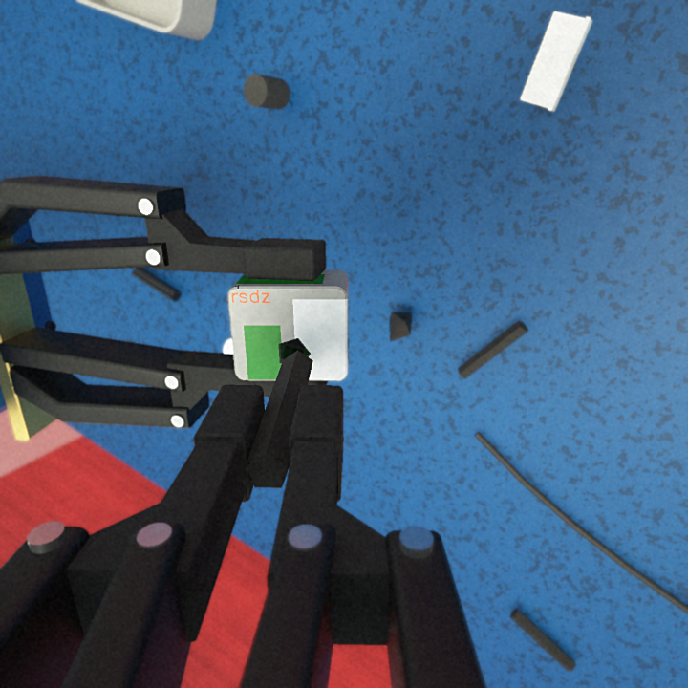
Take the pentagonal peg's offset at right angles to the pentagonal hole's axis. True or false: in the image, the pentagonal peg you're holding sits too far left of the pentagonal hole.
False
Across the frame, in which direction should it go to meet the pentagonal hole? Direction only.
left
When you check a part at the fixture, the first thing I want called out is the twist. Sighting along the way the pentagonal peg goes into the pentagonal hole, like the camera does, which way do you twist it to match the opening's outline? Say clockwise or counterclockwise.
clockwise
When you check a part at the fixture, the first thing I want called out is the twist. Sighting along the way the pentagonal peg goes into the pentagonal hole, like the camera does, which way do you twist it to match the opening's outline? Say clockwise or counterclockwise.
clockwise
